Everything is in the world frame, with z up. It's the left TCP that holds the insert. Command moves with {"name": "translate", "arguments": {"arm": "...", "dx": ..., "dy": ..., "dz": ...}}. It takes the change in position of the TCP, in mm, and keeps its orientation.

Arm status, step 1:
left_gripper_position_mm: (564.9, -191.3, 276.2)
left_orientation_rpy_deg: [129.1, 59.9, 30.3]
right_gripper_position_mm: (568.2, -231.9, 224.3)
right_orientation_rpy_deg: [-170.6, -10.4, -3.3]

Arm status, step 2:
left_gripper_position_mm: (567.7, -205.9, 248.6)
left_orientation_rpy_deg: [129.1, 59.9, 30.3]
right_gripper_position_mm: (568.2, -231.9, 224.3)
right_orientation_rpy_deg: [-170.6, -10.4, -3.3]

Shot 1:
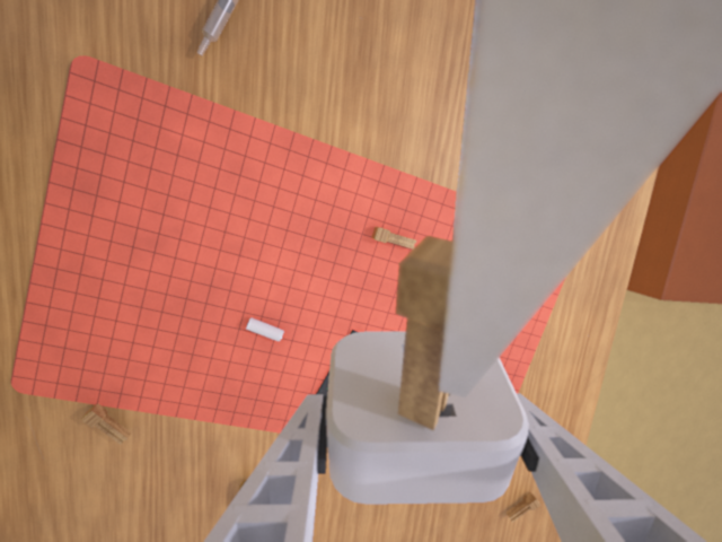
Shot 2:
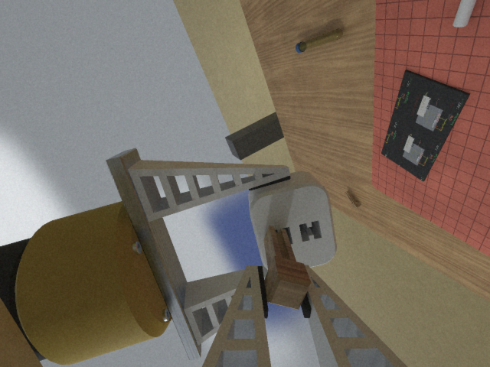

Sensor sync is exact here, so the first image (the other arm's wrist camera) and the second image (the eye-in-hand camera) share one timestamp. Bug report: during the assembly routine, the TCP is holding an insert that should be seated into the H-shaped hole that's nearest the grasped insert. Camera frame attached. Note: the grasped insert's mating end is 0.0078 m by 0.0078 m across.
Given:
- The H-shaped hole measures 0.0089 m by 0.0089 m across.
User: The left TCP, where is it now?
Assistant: (567.7, -205.9, 248.6)

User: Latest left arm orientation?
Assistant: [129.1, 59.9, 30.3]
